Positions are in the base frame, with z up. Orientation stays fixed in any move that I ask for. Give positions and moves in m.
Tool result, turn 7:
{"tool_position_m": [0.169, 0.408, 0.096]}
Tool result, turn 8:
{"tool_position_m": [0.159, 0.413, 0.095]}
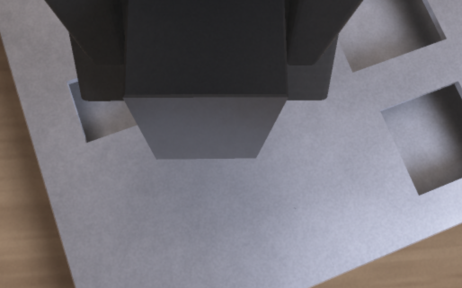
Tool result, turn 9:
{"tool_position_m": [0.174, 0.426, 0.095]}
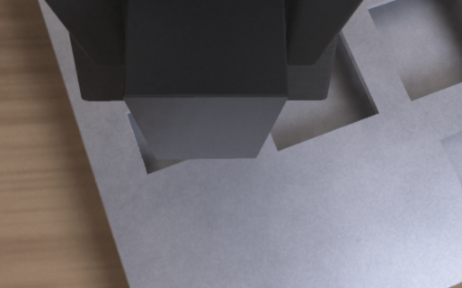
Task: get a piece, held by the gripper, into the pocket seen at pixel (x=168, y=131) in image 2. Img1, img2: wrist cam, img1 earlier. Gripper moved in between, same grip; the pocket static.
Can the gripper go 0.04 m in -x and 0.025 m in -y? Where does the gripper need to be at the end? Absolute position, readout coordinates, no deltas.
[0.134, 0.401, 0.095]

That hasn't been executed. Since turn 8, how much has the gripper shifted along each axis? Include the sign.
[0.015, 0.013, 0.000]
